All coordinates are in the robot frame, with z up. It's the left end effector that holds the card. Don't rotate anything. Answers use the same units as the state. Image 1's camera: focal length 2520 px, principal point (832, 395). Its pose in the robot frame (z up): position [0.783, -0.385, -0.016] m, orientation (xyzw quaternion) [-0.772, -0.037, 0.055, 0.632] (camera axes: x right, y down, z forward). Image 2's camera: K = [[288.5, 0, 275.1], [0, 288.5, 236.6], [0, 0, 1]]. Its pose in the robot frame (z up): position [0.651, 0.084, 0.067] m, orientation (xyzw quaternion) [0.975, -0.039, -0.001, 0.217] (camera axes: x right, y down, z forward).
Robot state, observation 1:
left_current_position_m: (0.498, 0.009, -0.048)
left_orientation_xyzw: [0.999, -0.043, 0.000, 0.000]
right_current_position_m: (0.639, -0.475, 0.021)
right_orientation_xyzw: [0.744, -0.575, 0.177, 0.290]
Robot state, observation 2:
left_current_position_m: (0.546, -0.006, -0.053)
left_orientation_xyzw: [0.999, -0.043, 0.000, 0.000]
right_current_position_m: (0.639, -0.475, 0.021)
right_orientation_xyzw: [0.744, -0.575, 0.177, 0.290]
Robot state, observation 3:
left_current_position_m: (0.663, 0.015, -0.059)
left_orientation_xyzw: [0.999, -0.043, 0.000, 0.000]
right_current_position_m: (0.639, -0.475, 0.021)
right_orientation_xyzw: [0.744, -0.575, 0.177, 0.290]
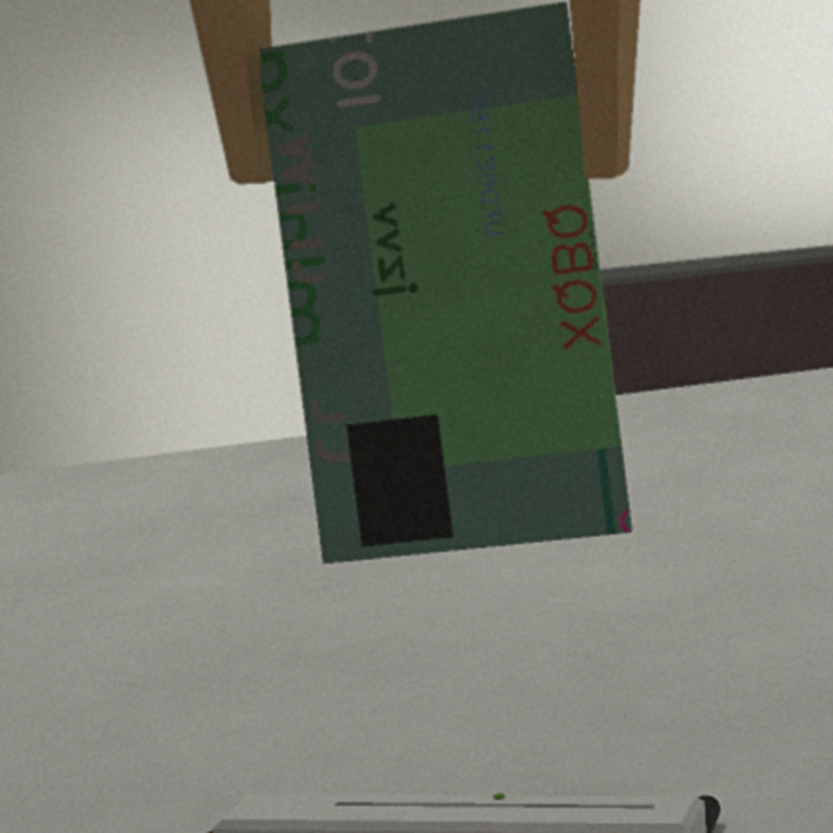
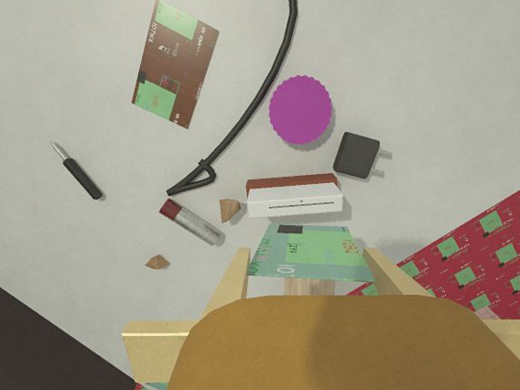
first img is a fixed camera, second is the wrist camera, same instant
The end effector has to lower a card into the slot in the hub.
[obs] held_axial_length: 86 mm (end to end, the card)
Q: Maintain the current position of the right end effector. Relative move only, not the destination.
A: (0.000, 0.000, 0.000)
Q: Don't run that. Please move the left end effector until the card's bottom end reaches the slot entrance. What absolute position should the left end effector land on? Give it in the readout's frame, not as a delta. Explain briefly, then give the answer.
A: Now at (0.663, 0.015, -0.059)
Move by (0.000, 0.000, -0.044)
x: 0.663 + 0.000 = 0.663
y: 0.015 + 0.000 = 0.015
z: -0.059 - 0.044 = -0.103
Final answer: (0.663, 0.015, -0.103)
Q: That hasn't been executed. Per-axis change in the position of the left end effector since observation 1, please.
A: (0.165, 0.006, -0.011)
